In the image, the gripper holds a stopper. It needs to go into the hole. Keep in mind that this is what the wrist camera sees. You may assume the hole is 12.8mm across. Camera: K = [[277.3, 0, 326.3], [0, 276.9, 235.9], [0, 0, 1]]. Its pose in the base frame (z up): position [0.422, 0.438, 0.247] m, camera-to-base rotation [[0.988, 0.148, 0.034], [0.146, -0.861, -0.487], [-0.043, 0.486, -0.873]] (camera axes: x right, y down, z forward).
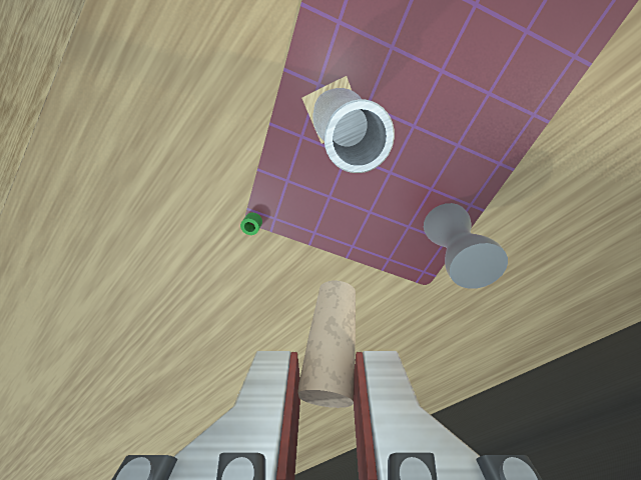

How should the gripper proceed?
Swing the stopper's tail end 13° right and 16° towards the camera, pivoting on its tip. Shift the stopper 14.8 mm right and 39.3 mm towards the camera. Then slide it straight in.
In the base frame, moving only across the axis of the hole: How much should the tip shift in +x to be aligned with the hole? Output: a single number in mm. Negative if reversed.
-1.4
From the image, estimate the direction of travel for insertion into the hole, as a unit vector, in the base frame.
[-0.07, -0.04, -1.00]
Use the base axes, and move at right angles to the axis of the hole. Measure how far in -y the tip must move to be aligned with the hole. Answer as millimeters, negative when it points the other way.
-42.0
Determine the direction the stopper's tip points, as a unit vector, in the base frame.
[0.04, 0.29, -0.96]
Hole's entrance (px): (359, 138)
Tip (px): (337, 291)
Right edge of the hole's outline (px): (386, 131)
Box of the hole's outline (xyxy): [332, 109, 386, 165]
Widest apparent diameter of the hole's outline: 57 px
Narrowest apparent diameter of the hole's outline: 53 px
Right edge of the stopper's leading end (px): (355, 290)
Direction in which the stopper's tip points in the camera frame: [0.13, -0.71, 0.69]
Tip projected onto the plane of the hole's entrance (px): (336, 282)
